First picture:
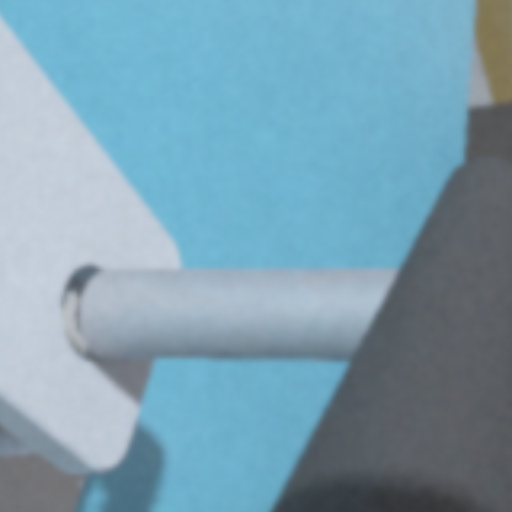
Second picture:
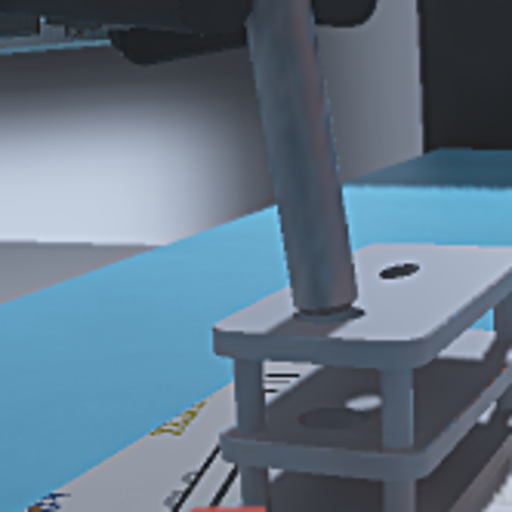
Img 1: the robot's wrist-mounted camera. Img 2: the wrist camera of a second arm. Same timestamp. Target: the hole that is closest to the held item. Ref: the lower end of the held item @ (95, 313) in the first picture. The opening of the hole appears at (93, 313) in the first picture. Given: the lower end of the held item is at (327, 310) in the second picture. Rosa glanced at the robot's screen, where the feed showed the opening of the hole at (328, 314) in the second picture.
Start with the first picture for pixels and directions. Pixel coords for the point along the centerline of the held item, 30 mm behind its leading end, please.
(322, 314)
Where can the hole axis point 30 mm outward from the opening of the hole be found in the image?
(319, 286)
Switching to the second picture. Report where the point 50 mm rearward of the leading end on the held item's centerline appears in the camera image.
(278, 13)
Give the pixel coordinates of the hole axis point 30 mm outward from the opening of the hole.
(320, 135)
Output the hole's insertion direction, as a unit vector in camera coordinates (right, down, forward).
[0.06, 0.97, 0.25]
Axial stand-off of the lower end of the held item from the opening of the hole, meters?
0.0006 m
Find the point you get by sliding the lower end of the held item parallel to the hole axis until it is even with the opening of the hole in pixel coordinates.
(327, 313)
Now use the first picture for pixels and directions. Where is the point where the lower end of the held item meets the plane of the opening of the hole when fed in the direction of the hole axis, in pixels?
(91, 313)
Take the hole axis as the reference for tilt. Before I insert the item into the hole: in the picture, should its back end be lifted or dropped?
Lifted
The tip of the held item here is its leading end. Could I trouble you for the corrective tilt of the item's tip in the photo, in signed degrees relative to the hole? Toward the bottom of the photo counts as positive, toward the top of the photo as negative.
+6°
